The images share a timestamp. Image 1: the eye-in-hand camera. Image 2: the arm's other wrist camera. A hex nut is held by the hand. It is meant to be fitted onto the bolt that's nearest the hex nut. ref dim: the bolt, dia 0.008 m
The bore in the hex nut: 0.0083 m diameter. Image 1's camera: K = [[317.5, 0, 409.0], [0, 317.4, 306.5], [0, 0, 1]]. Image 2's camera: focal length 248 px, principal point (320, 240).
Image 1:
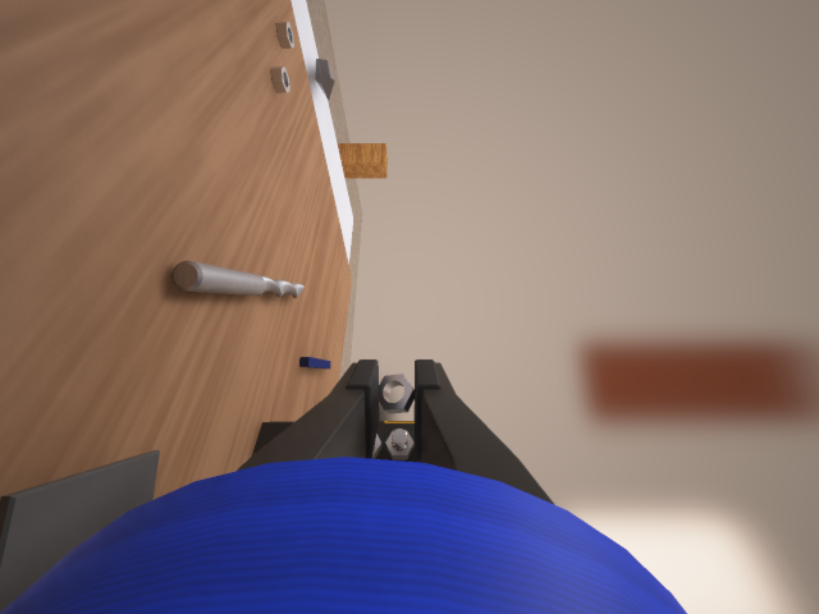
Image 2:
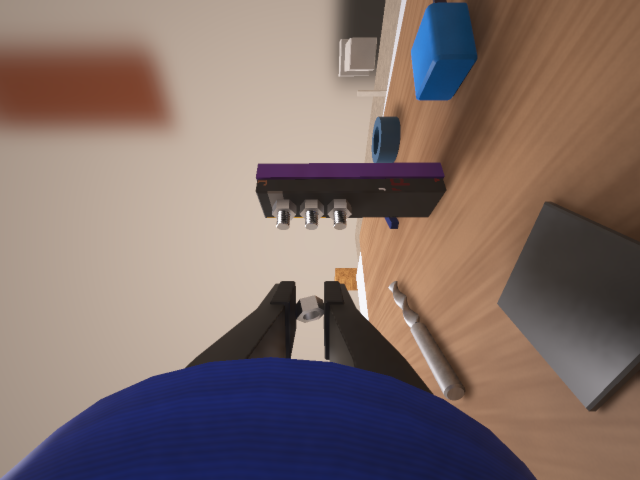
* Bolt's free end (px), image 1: (399, 435)
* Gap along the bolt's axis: 45.5 mm
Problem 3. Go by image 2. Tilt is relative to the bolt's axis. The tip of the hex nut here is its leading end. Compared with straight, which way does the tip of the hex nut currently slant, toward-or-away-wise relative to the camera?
Away from the camera
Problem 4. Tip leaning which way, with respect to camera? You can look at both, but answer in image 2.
Away from the camera.
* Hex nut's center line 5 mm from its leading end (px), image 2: (310, 312)
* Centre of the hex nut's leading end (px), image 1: (398, 396)
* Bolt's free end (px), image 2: (311, 226)
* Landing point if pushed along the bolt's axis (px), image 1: (401, 440)
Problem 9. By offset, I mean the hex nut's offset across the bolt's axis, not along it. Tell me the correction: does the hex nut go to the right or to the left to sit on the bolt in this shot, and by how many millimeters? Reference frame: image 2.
To the right, 0.9 millimeters
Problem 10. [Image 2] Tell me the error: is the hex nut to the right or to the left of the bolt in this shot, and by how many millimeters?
To the left, 0.9 millimeters
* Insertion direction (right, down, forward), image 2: [0.00, -0.88, 0.48]
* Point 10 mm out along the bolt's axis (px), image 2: (311, 241)
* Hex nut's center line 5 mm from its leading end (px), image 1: (394, 392)
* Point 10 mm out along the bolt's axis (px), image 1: (398, 427)
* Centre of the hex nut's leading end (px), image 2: (308, 302)
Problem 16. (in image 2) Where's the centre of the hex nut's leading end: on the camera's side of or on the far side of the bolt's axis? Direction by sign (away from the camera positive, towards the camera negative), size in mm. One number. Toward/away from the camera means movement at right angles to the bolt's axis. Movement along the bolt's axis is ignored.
-2.2
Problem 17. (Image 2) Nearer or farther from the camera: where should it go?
farther
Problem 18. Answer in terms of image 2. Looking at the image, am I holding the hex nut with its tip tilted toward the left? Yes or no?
Yes
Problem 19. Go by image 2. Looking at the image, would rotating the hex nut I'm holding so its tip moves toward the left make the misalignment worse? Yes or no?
Yes
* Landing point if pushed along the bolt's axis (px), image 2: (309, 224)
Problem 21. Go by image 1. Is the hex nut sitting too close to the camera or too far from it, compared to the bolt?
Too close
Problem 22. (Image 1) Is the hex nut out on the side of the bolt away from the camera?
No
